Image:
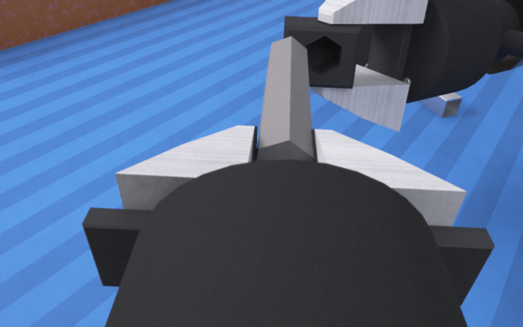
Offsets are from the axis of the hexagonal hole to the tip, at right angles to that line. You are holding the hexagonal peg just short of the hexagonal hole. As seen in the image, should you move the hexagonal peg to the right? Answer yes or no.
Yes
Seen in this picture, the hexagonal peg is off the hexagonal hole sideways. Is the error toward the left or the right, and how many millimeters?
Toward the left, 16 mm
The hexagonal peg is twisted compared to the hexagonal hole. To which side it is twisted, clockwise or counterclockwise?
Clockwise
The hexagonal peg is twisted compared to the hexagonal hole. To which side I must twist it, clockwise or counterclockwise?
Counterclockwise
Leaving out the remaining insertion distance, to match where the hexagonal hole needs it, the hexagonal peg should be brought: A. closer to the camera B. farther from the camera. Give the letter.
B
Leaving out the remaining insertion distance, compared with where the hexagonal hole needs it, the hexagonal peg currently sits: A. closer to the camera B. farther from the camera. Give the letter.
A
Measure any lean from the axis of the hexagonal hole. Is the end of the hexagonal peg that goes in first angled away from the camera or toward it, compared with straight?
toward
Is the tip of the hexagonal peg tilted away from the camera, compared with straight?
No
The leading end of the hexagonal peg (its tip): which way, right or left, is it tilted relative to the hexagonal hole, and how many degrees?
Right, 3°
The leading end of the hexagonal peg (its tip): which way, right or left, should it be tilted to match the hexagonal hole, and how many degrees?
Left, 3°
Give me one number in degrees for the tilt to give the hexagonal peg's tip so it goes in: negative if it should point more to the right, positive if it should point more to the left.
+3°
